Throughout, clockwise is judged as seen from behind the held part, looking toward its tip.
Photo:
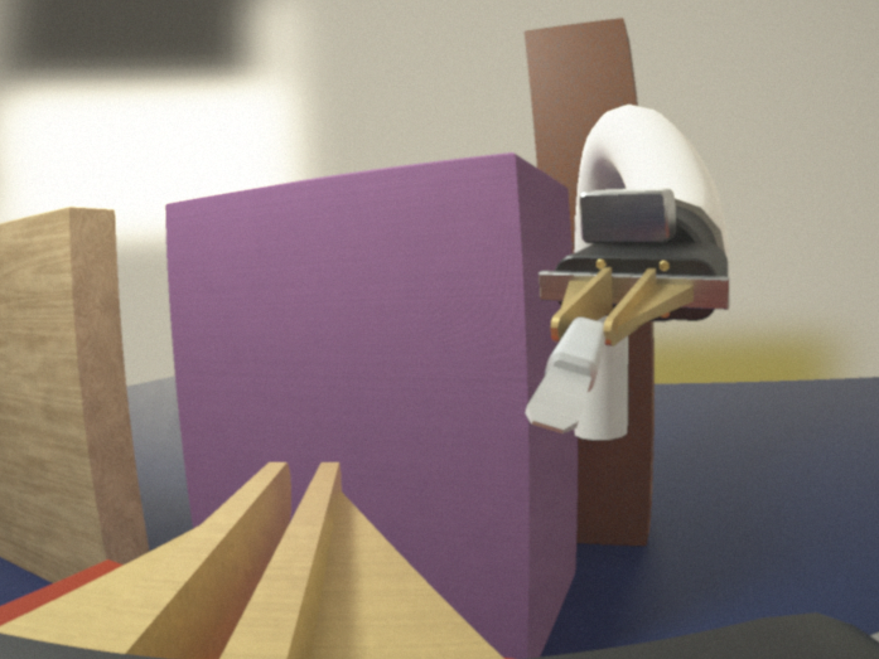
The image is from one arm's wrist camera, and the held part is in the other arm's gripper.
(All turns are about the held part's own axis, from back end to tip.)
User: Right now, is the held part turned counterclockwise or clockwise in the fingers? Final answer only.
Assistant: counterclockwise
